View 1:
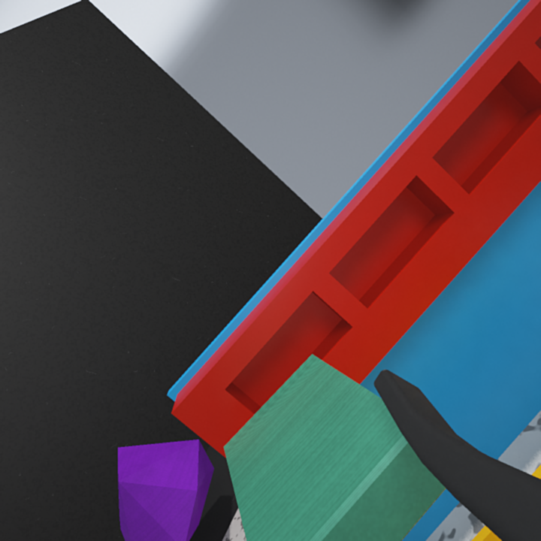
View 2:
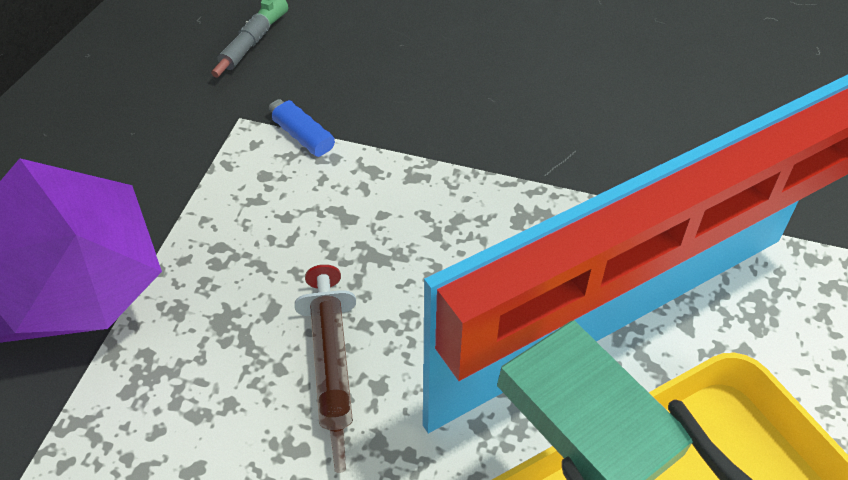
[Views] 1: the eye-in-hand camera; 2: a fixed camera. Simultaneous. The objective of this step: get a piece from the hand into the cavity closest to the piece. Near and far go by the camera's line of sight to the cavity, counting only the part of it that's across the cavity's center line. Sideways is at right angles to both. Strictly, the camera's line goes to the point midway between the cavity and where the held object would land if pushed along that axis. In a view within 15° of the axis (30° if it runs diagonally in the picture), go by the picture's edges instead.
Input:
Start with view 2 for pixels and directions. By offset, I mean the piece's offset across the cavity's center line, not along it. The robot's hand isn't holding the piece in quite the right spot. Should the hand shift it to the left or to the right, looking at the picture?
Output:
It should shift it to the right.
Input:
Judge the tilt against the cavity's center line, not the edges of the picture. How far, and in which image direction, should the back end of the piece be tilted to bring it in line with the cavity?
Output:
5° to the left
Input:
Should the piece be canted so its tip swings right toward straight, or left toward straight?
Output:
Right
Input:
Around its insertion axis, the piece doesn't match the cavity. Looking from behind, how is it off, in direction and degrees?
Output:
Clockwise by 4°
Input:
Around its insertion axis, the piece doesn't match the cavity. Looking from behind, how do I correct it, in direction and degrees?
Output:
Counter-clockwise by 4°
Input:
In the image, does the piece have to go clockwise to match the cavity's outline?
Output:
No.
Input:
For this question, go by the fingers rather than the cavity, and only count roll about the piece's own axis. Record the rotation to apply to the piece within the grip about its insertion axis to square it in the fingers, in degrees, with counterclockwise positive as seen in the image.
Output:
+16°
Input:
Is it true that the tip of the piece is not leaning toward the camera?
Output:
No
